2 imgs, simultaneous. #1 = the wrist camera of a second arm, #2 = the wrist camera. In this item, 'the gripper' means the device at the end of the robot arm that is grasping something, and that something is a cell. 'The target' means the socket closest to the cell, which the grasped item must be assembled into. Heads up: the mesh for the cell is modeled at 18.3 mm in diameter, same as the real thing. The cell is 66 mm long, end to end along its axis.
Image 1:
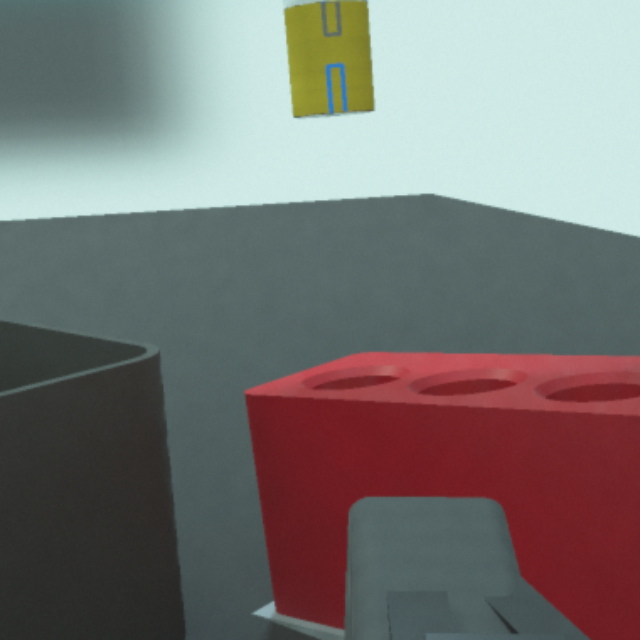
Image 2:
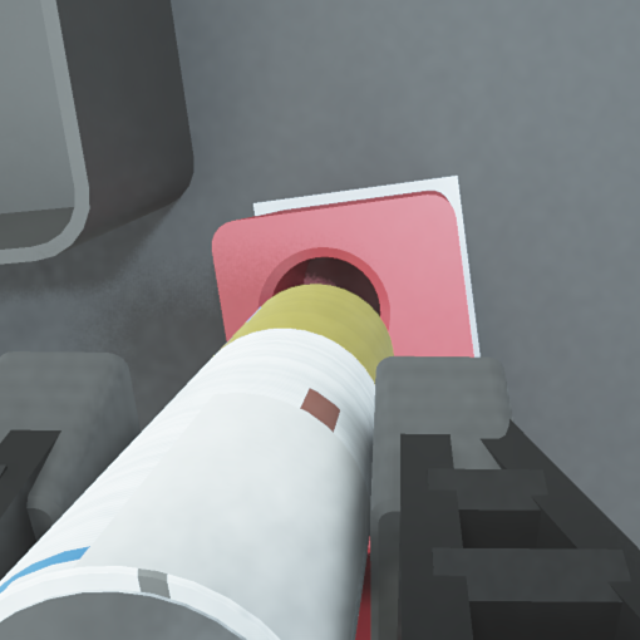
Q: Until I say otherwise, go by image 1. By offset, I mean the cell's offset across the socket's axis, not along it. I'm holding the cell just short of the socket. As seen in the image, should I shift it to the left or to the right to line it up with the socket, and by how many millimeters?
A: To the left, 2.2 mm
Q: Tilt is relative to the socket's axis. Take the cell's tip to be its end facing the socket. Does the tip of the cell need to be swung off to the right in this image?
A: Yes.
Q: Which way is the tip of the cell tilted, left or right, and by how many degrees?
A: Left, 2.4 degrees
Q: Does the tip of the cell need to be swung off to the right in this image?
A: Yes.
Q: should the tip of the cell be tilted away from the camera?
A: no
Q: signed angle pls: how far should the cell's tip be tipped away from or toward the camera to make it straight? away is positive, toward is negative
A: -1.9°
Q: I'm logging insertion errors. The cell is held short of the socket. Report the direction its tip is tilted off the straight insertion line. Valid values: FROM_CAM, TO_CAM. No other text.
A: FROM_CAM
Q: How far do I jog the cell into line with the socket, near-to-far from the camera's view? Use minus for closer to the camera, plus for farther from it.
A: -7.7 mm
